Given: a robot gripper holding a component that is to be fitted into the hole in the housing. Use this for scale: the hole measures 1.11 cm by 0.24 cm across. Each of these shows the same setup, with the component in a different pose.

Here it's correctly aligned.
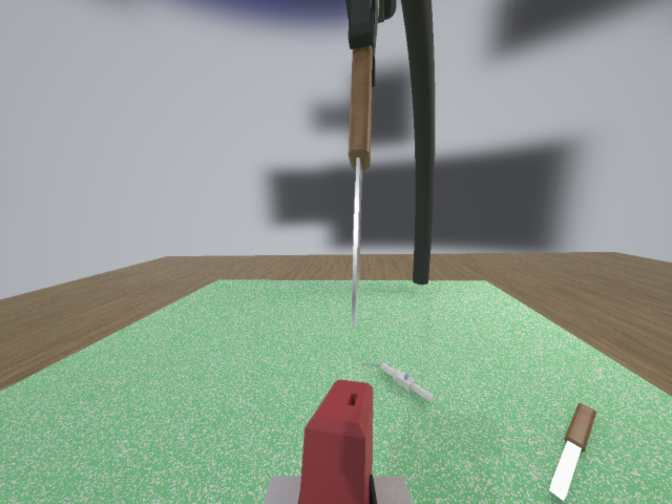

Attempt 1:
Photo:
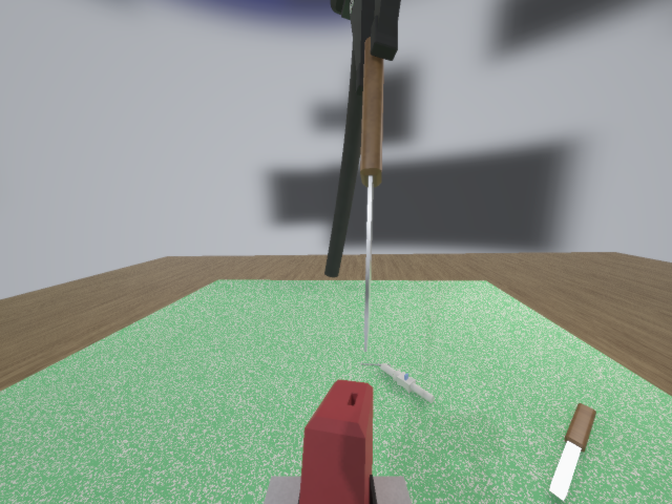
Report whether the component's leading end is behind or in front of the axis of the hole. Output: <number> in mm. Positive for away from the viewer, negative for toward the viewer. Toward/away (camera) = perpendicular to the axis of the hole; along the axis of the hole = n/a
3.0

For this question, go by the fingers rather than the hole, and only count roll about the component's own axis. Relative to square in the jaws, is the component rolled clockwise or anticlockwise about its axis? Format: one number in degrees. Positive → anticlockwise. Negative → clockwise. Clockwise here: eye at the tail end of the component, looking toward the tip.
-25

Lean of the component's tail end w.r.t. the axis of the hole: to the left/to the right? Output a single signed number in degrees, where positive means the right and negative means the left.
1

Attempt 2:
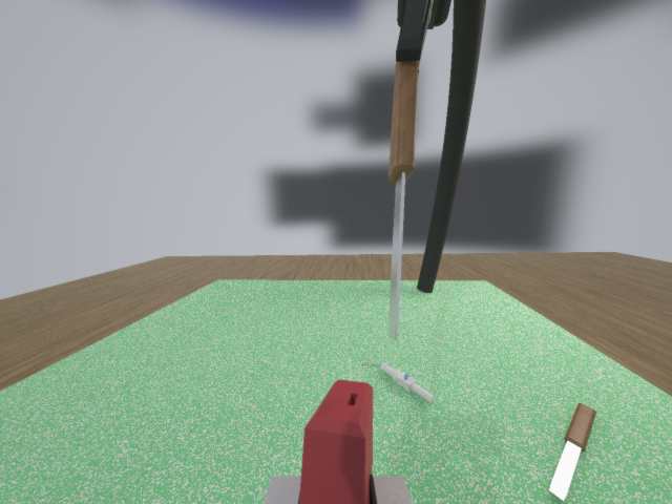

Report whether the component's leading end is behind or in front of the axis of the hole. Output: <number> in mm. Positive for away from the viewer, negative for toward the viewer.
6.1

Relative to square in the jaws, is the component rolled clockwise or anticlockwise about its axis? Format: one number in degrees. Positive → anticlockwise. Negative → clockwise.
13

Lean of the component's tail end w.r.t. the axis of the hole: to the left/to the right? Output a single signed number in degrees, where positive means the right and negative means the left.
3

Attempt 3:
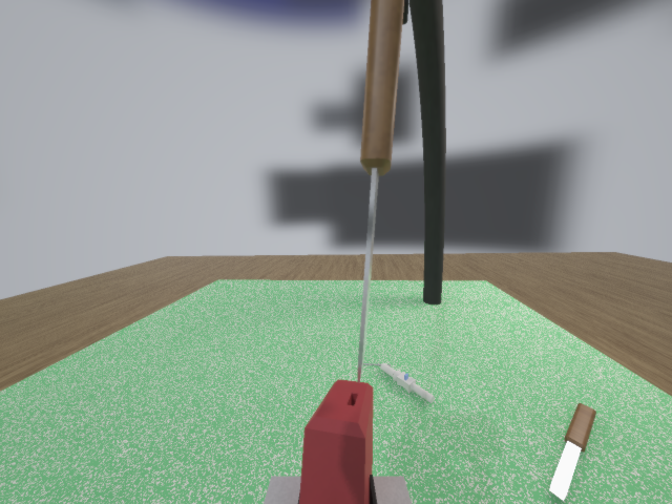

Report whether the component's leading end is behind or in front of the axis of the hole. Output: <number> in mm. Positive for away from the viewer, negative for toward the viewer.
-2.8

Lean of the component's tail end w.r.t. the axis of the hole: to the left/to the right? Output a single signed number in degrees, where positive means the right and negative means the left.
2

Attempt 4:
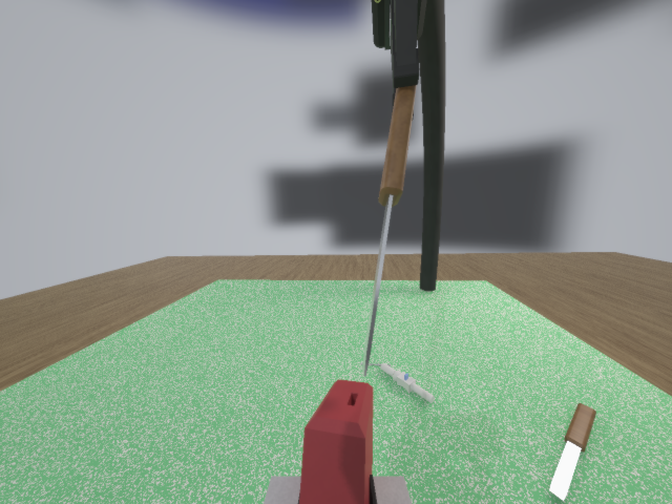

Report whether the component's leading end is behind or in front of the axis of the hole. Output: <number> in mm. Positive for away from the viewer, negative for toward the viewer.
-1.4

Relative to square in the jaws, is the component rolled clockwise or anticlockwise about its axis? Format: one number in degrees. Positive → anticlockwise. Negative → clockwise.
9

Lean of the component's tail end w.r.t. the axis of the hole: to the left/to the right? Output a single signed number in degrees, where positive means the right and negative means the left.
8
